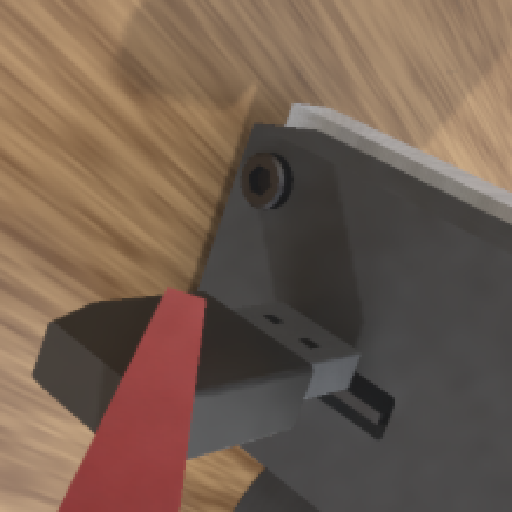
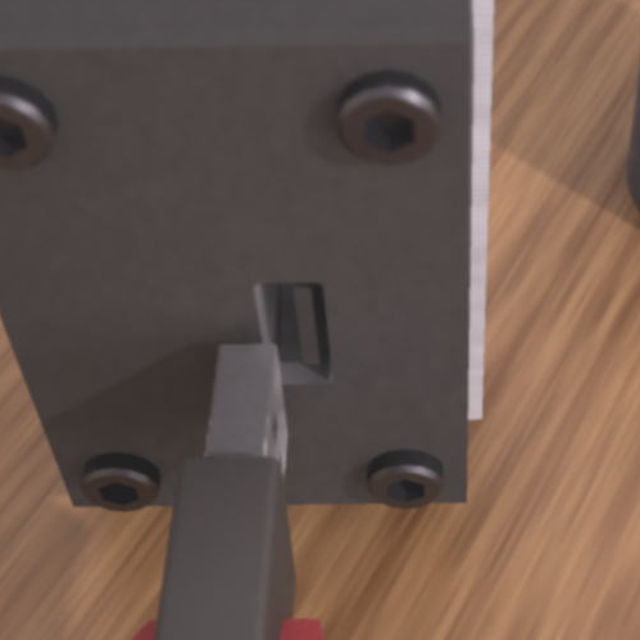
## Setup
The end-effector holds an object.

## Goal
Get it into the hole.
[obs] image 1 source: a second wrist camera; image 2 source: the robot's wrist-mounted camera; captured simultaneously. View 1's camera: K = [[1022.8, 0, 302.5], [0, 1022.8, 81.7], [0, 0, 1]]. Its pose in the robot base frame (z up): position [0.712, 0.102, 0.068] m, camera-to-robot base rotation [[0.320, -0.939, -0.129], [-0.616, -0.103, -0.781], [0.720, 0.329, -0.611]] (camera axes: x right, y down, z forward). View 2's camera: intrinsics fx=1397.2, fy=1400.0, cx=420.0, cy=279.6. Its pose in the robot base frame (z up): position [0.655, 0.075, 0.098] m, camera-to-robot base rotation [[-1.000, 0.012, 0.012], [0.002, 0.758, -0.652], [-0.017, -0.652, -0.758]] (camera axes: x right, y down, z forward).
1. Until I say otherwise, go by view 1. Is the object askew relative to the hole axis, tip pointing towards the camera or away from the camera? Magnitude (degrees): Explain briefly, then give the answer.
If it were straight, the object would be seen about 38° from end-on
It's seen about 36° from end-on
Its rear end leans 38 - 36 = 2° towards the camera, so its tip points away from the camera
So: 2° away
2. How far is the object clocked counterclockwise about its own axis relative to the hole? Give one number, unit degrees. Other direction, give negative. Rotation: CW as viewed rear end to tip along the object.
-1
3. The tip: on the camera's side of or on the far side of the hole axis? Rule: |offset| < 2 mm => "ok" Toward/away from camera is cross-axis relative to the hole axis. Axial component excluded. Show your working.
View 1: tip at (314, 343), hole at (344, 390)
View 2: tip at (254, 390), hole at (295, 335)
Let g be the gap along the axis, d the offset away from view 1's camera, and s the offset downward in view 1
s ≈ -5.6 mm
In view 1 it looks 2.2 mm out along the axis: 0.6 g + 0.8 d + 0.03 s = 2.2
In view 2 it looks -2.9 mm across the axis (right is positive): 0.7 d + 0.71 s = -2.9
Solving: g = 1.9 mm, d = 1.5 mm
So: ok
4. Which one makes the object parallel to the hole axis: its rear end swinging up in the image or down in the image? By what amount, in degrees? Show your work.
Tip at (314, 343)
30 mm back along its center line: (119, 381)
If it were straight, that would be at (111, 376)
The difference has a component of 6.5 px down in the image
At about 11.55 px/mm, that's 6.5 / 11.55 = 0.6 mm
Its rear end leans asin(0.6 / 30) = 1° that way, so its tip points up in the image
So: 1° up
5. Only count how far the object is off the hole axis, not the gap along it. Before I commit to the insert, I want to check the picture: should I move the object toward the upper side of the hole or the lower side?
Move it toward the lower side in the picture.
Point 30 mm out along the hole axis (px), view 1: (147, 435)
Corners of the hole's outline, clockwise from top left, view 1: (311, 341), (396, 399), (380, 442), (296, 382)
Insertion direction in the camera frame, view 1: [0.62, 0.10, 0.78]
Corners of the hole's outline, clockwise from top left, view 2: (253, 283), (322, 282), (333, 383), (269, 384)
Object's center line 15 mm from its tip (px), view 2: (237, 552)
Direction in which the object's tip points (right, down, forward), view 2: [0.00, -0.73, 0.68]
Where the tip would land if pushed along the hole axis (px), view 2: (256, 371)
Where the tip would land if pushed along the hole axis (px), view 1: (324, 342)
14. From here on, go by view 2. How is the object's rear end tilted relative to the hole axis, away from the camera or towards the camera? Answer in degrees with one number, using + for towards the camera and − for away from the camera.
2
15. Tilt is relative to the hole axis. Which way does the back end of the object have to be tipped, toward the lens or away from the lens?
Away from the lens
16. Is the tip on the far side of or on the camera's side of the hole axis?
Far side
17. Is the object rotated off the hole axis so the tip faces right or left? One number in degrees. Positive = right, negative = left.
0
